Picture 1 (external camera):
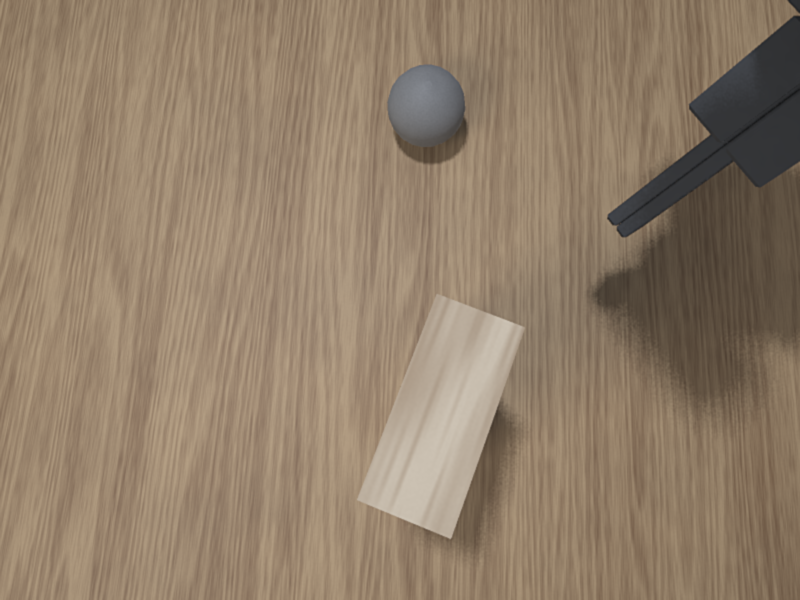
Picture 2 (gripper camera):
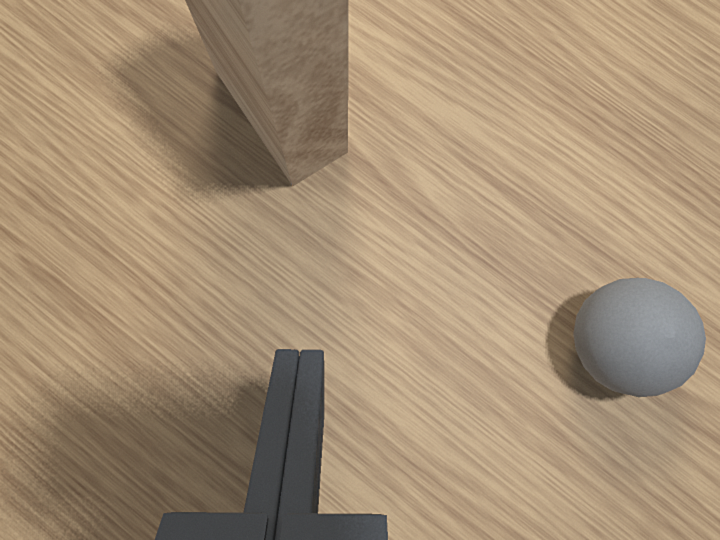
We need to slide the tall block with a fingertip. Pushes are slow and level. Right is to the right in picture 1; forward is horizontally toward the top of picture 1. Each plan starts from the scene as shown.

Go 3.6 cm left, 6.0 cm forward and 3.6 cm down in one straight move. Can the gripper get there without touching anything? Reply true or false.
true

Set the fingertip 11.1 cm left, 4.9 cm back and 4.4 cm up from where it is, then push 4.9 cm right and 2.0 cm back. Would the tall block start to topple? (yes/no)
yes

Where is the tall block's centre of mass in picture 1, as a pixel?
(429, 411)

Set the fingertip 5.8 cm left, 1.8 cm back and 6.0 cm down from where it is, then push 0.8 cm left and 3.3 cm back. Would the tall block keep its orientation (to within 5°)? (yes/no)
yes

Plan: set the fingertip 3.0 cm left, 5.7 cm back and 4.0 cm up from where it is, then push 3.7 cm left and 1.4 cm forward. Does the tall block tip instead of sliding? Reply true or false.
true

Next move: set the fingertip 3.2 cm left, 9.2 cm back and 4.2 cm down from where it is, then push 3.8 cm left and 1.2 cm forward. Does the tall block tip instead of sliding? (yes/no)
no
